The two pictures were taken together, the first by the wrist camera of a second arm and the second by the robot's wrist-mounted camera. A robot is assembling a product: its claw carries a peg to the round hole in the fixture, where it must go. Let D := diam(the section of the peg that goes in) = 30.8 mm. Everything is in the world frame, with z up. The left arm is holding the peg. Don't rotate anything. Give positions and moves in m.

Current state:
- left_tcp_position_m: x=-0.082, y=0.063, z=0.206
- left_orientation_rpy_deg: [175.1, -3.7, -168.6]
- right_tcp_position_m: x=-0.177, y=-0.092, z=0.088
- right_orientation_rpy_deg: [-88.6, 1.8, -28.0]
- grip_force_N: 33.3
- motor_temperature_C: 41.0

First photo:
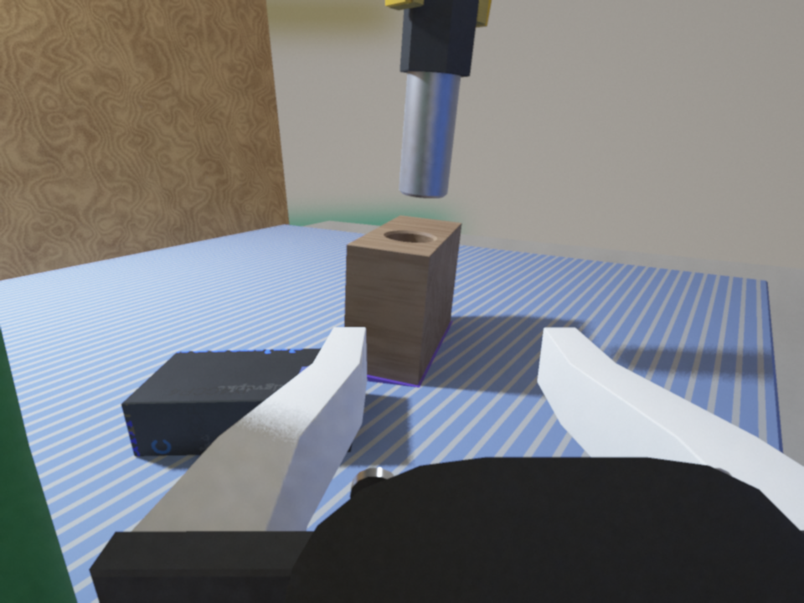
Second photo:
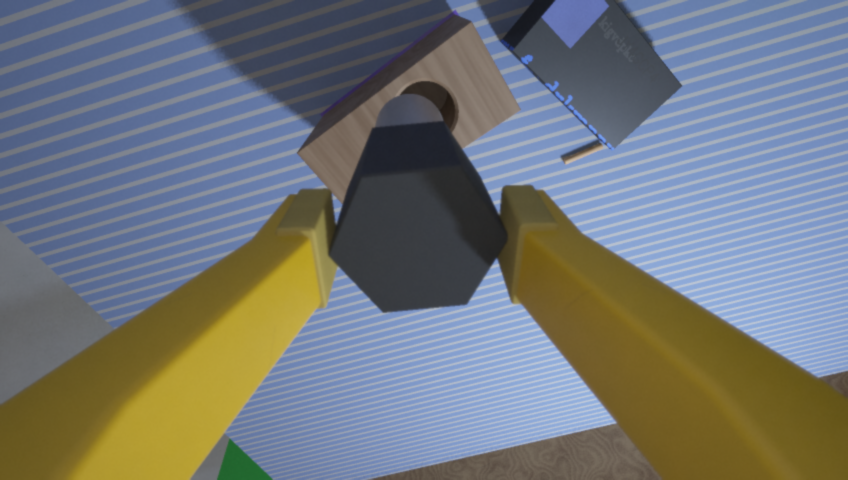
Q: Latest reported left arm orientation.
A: [175.1, -3.7, -168.6]
